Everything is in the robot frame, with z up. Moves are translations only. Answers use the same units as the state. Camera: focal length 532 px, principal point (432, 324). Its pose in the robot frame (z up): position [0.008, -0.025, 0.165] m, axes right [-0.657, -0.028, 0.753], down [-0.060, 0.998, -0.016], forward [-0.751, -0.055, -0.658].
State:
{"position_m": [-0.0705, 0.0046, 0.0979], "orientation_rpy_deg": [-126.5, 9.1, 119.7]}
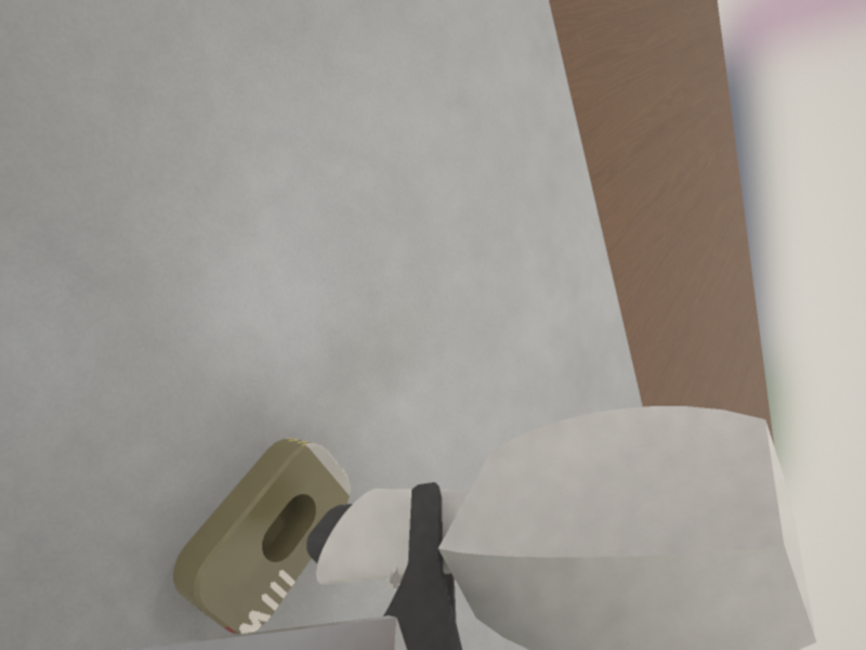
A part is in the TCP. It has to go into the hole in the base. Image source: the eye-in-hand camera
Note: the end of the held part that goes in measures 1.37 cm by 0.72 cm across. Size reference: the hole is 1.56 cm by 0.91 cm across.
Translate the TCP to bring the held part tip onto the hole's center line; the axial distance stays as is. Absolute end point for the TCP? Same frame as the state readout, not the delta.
[-0.0687, 0.0052, 0.0979]
